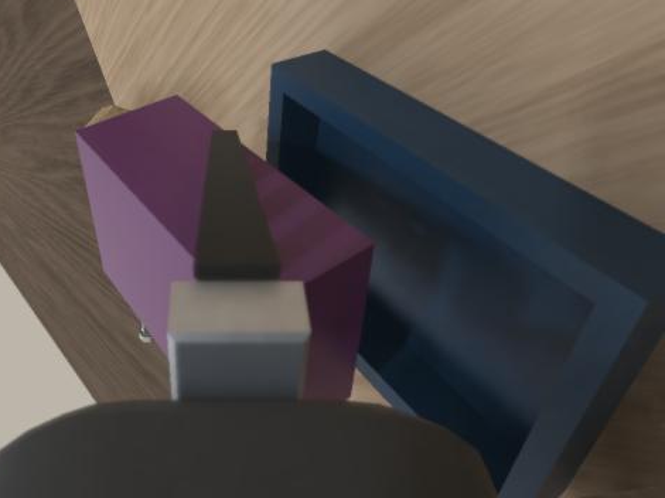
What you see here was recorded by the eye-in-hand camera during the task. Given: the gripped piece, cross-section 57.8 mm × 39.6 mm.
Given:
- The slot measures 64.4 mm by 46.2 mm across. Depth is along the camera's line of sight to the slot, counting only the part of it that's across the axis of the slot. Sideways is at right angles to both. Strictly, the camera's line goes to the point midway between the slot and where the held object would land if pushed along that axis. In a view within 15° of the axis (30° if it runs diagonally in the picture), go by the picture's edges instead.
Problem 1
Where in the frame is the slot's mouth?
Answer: [380, 276]

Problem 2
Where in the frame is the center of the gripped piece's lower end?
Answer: [257, 235]

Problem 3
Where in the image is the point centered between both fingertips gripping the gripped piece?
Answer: [223, 223]

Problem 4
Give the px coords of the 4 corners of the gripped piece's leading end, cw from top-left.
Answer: [176, 94], [374, 243], [350, 396], [188, 230]

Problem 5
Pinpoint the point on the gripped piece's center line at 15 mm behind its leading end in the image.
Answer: [195, 266]

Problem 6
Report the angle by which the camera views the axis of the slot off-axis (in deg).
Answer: 55°

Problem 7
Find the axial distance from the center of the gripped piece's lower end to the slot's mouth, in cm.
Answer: 1.1 cm

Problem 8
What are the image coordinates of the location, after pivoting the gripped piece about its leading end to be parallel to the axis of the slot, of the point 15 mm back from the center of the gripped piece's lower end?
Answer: [193, 261]

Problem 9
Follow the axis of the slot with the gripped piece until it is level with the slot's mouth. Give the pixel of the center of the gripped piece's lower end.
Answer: [302, 216]

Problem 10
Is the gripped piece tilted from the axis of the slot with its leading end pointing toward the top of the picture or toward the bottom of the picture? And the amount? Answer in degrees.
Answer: up, 4°

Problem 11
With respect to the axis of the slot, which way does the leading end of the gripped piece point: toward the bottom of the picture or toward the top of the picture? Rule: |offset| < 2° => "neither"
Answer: up

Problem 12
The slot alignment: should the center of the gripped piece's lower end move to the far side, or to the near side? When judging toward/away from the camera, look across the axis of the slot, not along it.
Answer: near side

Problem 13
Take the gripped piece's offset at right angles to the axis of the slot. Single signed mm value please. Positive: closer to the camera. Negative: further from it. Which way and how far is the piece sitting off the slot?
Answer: -16
